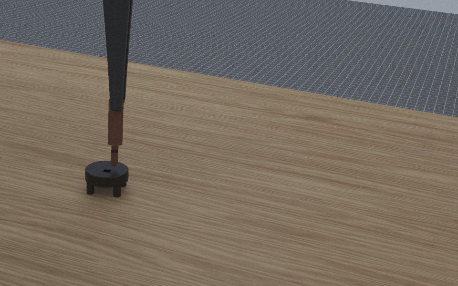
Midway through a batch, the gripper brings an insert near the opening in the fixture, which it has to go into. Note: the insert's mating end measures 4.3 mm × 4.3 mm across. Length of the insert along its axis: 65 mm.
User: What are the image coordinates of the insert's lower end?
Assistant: (114, 165)

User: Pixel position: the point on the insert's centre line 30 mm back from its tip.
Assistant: (115, 123)

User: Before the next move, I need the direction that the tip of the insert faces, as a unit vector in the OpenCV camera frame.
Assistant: [-0.07, 0.96, 0.27]

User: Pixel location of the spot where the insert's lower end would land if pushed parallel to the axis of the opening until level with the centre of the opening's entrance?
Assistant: (114, 169)

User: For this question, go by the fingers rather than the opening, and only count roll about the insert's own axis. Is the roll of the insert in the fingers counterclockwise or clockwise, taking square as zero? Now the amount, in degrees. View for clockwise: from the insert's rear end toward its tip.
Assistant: Unclear from this view: probably between 23° clockwise and 49° counterclockwise. I'd look again from closer, or from another side.

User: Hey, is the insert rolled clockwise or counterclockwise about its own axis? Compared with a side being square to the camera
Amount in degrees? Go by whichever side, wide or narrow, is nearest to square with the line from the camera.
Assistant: Hard to tell from this view: somewhere between 51° clockwise and 21° counterclockwise. I'd look again from closer, or from another side.

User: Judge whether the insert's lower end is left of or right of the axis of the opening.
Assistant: Right

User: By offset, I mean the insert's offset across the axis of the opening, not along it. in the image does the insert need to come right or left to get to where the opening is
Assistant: left

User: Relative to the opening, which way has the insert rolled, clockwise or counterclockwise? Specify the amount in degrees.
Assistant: Can't tell exactly from this view: probably between 41° clockwise and 31° counterclockwise. A closer look or another angle would help.

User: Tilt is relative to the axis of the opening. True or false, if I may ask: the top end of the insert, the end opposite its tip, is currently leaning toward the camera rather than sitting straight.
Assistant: False

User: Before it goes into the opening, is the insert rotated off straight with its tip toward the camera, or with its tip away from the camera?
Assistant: It's rotated with its tip toward the camera.
